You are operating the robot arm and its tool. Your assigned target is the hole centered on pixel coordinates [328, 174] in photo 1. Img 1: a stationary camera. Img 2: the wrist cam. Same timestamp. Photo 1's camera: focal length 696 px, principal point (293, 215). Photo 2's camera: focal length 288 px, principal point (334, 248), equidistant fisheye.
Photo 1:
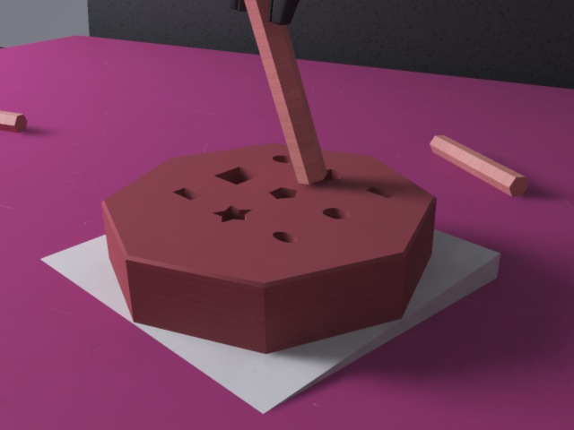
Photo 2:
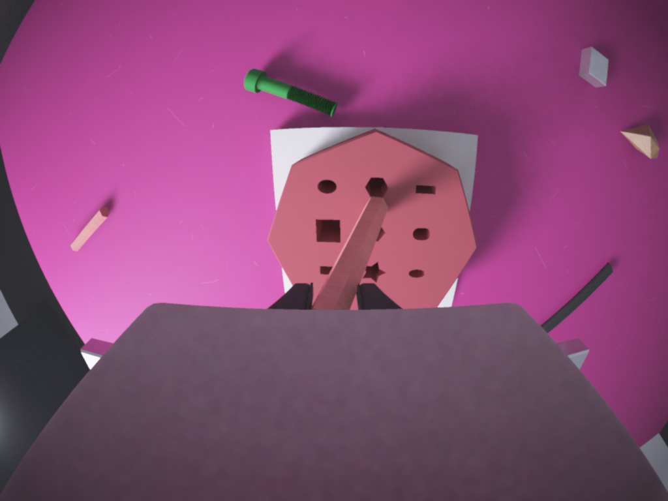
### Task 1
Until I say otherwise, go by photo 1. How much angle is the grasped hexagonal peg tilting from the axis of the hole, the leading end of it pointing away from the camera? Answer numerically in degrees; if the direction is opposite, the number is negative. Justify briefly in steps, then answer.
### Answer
If it were straight, the grasped hexagonal peg would be seen about 68° from end-on
It's seen about 70° from end-on
Its back end leans 70 - 68 = 2° farther from the camera, so its leading end points closer to the camera
=> -2
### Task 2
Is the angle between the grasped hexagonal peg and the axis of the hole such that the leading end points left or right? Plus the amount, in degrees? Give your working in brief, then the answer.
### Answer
Leading end at (312, 178)
50 mm back along its center line: (278, 58)
If it were straight, that would be at (313, 54)
The difference has a component of 34.6 px left
At about 2.66 px/mm, that's 34.6 / 2.66 = 13.0 mm
Its back end leans asin(13.0 / 50) = 15° that way, so its leading end points right
=> right, 15°
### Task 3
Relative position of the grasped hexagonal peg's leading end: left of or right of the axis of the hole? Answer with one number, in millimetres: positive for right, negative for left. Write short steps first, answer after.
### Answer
Leading end at (312, 178), hole at (328, 174)
Gap along the axis ≈ 1.7 mm
Pushed straight in, it lands at (312, 181)
Its miss has a component of 15.9 px left
Scale that way ≈ 2.43 px/mm
Offset = 15.9 / 2.43 = 6.5 mm
=> -6.5
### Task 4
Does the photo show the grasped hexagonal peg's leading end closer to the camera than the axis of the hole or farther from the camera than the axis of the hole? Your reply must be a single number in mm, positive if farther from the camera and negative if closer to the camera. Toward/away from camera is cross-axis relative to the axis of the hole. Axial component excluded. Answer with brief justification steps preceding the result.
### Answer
Photo 1: leading end at (312, 178), hole at (328, 174)
Photo 2: leading end at (376, 206), hole at (376, 187)
Let g be the gap along the axis, d the offset away from photo 1's camera, and s the offset to the right in photo 1
s ≈ -6.6 mm
In photo 1 it looks -1.3 mm out along the axis: 0.93 g + 0.37 d = -1.3
In photo 2 it looks 10.2 mm out along the axis: 0.23 g - 0.8 d - 0.55 s = 10.2
Solving: g = 1.7 mm, d = -7.7 mm
=> -7.7
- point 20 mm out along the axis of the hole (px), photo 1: (329, 128)
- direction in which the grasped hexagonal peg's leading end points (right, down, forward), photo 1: [0.27, 0.88, 0.38]
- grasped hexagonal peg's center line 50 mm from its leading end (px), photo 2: (353, 259)
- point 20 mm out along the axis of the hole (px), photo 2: (377, 197)
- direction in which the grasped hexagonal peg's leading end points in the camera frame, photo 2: [0.31, -0.55, 0.78]
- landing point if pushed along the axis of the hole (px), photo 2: (376, 205)
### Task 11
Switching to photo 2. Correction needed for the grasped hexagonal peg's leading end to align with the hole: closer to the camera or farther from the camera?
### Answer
closer
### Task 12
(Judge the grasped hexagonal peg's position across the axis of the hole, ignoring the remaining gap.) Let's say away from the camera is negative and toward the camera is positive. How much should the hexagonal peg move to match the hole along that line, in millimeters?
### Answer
+10.1 mm
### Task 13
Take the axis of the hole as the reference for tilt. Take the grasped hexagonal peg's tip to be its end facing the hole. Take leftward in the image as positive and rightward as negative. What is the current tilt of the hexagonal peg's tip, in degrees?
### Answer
-13°
